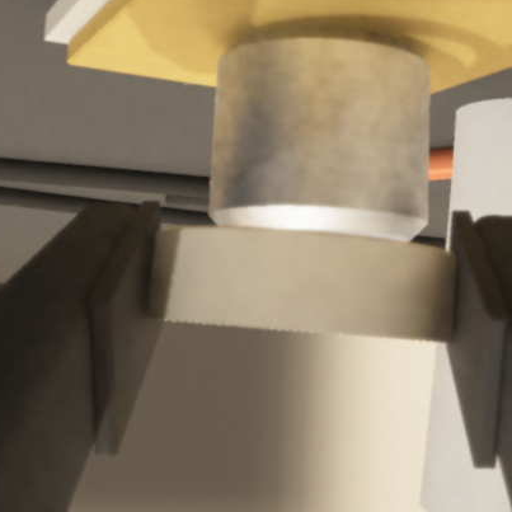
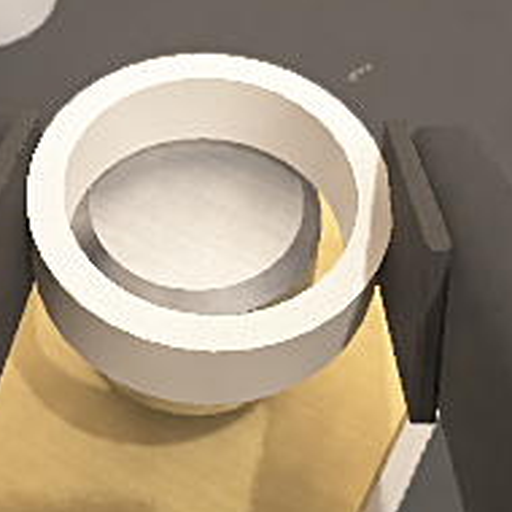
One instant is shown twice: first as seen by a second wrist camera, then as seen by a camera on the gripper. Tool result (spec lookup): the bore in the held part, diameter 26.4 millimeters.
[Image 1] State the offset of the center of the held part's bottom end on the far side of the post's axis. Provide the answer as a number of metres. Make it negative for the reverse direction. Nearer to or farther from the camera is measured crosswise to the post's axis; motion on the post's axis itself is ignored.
-0.007

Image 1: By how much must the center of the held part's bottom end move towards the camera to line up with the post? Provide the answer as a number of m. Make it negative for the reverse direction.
-0.007

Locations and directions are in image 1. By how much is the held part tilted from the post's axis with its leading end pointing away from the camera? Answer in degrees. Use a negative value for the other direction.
+1

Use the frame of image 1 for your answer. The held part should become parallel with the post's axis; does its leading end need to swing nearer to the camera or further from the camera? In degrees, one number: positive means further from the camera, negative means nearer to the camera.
-1

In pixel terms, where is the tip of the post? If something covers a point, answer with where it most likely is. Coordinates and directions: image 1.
(317, 237)

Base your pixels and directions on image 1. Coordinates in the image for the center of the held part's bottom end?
(306, 245)

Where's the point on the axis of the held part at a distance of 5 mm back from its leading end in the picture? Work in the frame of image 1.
(302, 291)

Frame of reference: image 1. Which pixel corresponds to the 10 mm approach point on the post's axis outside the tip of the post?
(314, 325)

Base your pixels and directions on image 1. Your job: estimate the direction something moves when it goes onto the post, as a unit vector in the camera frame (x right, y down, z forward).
[0.04, -0.98, 0.19]

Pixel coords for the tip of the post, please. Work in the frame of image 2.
(196, 197)

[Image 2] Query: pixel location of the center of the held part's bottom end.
(205, 245)

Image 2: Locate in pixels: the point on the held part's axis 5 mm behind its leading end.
(208, 213)

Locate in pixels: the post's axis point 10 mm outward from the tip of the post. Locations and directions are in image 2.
(197, 132)

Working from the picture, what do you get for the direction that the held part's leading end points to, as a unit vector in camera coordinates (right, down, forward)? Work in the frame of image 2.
[-0.06, 0.71, 0.70]

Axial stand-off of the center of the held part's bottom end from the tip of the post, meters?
0.001 m

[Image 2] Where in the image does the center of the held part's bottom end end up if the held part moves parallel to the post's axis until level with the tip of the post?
(205, 254)

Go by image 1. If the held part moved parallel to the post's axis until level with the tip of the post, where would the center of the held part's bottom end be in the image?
(306, 231)

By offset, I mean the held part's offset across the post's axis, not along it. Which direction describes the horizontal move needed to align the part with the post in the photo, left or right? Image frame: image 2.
Left

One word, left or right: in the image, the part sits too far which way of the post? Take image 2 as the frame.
right
